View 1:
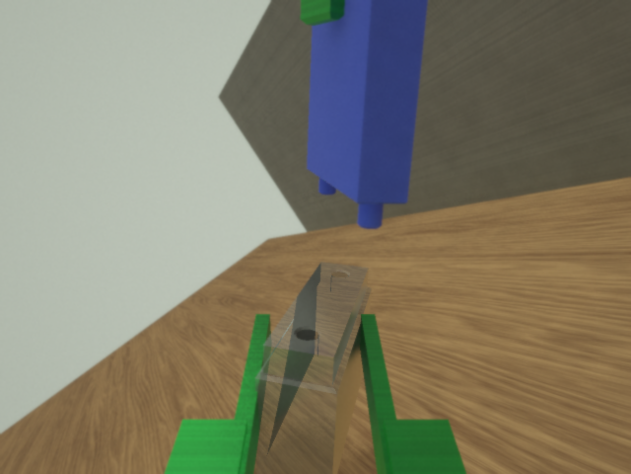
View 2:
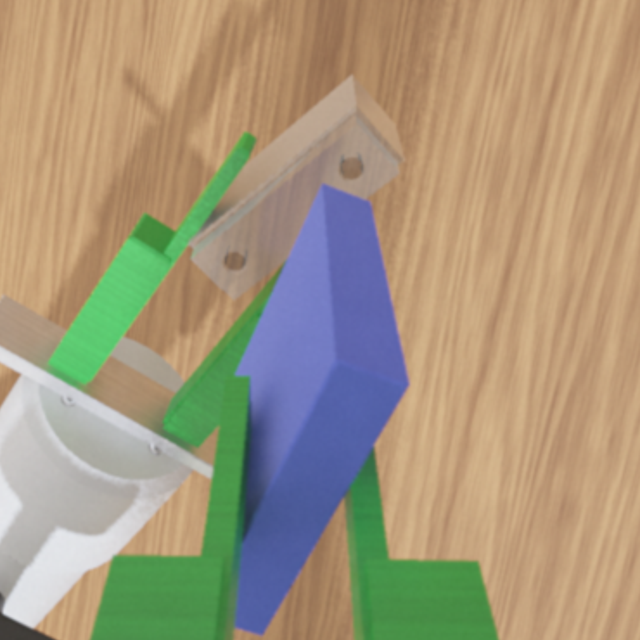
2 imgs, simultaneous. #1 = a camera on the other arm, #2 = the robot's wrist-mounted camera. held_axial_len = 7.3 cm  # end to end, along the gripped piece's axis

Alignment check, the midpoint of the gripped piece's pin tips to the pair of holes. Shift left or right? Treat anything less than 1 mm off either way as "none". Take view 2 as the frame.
Left
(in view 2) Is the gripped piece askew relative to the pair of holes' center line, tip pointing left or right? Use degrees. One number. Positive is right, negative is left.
-1
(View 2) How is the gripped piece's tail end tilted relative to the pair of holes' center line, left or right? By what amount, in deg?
Right, 1 degree
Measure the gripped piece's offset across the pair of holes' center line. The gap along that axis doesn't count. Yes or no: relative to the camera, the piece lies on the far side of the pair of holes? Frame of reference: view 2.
Yes
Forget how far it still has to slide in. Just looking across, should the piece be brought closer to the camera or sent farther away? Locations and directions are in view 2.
closer
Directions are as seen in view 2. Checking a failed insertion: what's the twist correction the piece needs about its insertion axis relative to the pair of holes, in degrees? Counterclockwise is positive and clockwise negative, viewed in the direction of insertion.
-26°
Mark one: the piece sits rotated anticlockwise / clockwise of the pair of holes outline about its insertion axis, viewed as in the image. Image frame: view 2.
anticlockwise
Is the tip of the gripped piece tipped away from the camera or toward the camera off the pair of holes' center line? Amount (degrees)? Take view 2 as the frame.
Away, 1 degree
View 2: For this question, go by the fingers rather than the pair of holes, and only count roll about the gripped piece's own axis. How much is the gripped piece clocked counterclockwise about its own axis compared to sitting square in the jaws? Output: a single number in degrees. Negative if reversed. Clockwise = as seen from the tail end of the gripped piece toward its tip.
-22
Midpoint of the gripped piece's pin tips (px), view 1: [344, 207]
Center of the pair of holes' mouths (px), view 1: [326, 299]
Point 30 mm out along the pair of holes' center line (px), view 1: [330, 199]
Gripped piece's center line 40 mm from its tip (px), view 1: [354, 49]
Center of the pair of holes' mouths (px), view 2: [291, 217]
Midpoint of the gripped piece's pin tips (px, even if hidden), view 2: [296, 282]
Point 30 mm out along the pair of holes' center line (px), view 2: [286, 272]
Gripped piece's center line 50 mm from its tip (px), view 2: [295, 417]
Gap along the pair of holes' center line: 28 mm
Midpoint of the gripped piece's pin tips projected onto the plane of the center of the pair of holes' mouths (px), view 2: [299, 230]
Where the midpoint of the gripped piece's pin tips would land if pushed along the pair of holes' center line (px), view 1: [339, 302]
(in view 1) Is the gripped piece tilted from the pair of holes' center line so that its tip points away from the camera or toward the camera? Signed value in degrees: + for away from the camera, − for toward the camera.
-2
